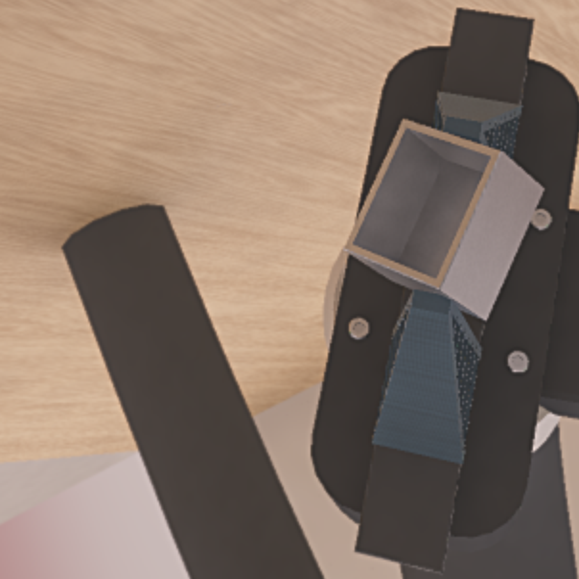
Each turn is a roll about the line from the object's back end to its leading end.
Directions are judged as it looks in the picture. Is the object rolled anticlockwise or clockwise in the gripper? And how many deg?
16° clockwise
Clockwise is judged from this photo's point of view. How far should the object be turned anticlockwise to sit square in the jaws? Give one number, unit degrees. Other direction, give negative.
16
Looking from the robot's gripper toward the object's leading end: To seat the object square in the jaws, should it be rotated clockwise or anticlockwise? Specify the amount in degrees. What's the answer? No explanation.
16° clockwise
